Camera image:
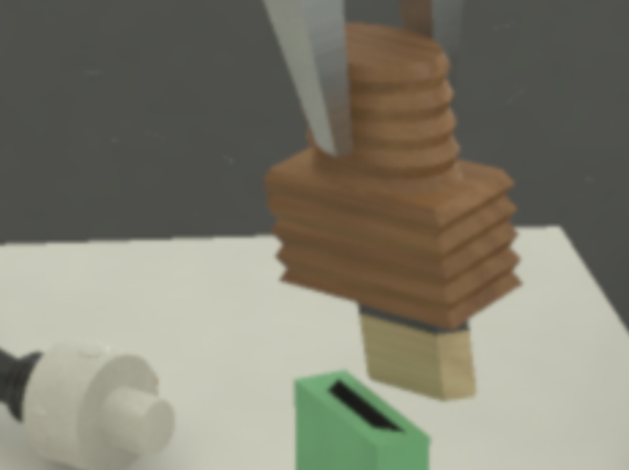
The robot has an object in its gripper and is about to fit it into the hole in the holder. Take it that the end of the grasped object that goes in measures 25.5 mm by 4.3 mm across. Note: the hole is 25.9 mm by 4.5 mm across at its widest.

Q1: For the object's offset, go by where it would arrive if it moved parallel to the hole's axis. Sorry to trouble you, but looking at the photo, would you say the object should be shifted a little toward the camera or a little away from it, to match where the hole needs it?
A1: toward

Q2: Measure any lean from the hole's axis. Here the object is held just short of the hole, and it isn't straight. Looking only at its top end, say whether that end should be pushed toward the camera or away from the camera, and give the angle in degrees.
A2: Away from the camera, 4°

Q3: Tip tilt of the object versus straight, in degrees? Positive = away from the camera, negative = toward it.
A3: +4°

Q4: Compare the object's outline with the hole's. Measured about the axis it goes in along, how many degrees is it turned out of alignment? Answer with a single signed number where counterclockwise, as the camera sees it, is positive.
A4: +22 degrees

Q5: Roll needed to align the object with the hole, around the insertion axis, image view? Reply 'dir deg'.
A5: cw 22

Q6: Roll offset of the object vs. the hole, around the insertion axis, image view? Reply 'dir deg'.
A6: ccw 22

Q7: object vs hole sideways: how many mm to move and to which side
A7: 9 mm, left

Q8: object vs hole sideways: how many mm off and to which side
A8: 9 mm, right

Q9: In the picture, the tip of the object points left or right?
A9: right

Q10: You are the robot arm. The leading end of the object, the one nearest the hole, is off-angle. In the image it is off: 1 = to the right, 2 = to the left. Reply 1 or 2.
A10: 1

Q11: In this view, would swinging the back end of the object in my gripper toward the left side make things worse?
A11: Yes
